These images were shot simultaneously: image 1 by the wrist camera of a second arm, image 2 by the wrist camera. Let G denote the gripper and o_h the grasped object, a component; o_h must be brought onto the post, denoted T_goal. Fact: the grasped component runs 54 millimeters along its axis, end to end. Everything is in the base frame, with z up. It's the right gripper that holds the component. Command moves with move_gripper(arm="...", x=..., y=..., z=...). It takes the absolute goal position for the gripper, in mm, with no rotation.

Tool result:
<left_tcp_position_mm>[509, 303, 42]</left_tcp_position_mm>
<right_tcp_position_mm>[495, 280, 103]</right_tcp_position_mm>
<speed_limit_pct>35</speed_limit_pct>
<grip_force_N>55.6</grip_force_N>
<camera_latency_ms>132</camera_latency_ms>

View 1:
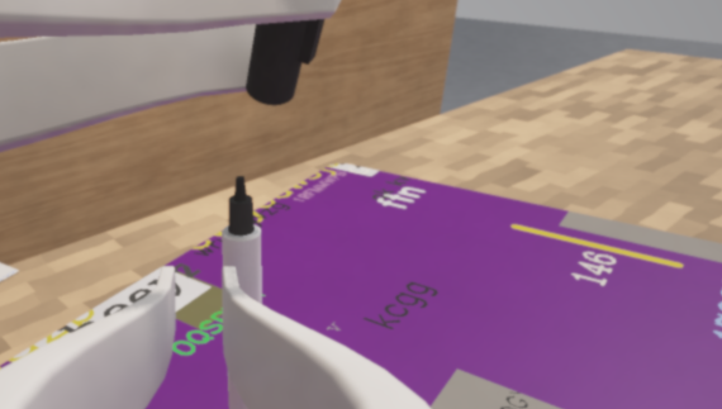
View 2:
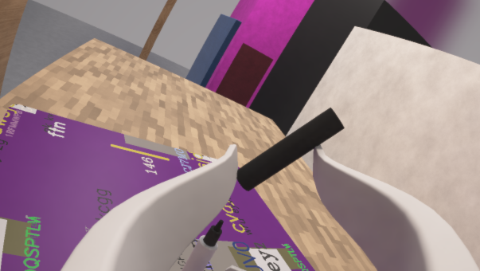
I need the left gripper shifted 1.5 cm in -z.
move_gripper(arm="left", x=509, y=303, z=27)

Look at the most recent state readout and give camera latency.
132 ms
